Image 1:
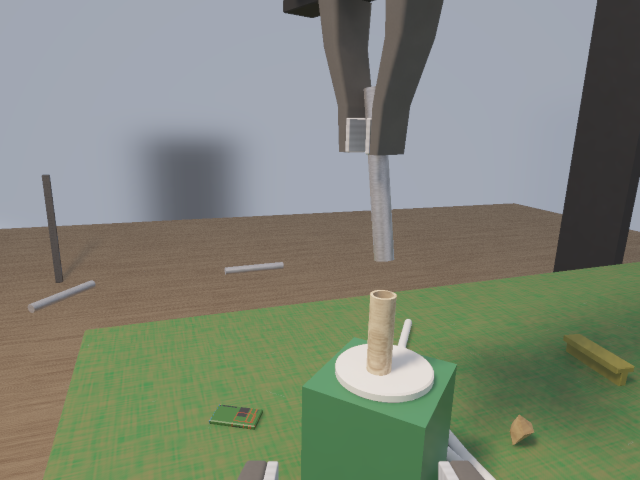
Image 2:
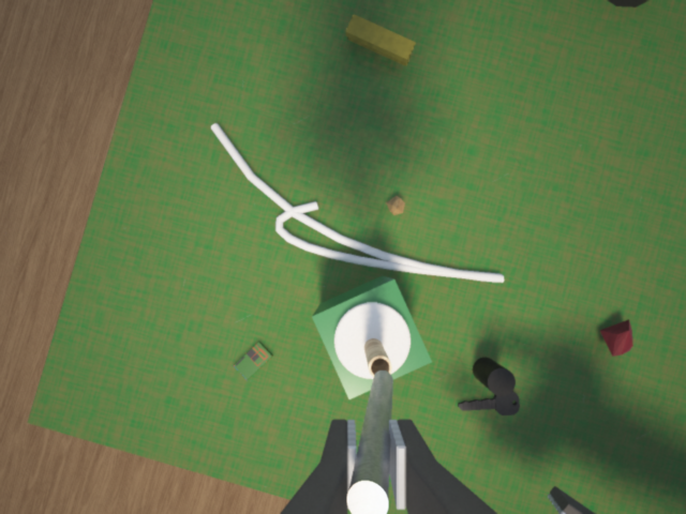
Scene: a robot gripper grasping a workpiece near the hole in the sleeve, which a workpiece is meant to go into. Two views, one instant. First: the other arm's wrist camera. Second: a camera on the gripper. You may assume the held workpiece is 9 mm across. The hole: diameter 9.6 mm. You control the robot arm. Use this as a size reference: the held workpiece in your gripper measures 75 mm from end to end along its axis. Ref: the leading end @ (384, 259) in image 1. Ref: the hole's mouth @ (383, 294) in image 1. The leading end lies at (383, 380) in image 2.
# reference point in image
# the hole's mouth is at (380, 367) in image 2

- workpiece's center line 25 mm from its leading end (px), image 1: (380, 204)
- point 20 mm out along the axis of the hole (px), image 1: (386, 252)
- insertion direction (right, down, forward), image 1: [-0.02, 0.97, 0.25]
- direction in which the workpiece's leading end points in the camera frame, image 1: [0.08, 0.99, 0.12]
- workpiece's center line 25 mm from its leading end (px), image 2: (380, 403)
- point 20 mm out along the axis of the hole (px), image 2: (385, 382)
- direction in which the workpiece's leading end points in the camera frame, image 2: [0.16, 0.01, 0.99]
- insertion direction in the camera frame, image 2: [0.00, 0.01, 1.00]
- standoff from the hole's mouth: 16.7 mm
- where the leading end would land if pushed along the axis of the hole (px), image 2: (379, 368)
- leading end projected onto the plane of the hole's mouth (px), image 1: (382, 294)

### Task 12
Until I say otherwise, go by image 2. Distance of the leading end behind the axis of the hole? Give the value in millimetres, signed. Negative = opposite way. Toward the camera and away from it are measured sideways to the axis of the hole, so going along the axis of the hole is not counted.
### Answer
0.1

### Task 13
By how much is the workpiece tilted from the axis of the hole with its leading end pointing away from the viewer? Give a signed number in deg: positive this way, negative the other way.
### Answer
3

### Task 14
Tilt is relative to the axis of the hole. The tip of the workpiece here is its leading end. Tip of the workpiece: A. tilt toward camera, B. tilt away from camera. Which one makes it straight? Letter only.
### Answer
A
